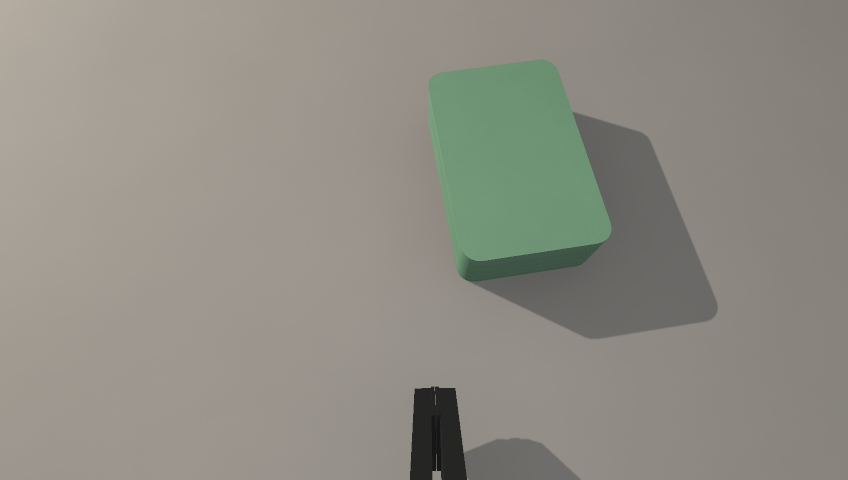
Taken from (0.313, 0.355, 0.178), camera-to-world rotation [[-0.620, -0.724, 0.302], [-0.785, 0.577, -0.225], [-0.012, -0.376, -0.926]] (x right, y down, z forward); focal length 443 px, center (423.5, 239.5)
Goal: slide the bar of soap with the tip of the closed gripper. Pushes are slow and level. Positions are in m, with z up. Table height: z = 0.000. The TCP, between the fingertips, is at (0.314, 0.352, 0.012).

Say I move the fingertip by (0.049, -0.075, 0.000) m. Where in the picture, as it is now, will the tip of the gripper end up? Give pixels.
(500, 195)

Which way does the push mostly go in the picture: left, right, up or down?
up

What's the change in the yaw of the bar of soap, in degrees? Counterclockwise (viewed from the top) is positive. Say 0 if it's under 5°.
0

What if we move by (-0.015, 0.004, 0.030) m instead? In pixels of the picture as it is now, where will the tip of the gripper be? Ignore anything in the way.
(460, 465)

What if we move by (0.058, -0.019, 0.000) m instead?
(380, 257)
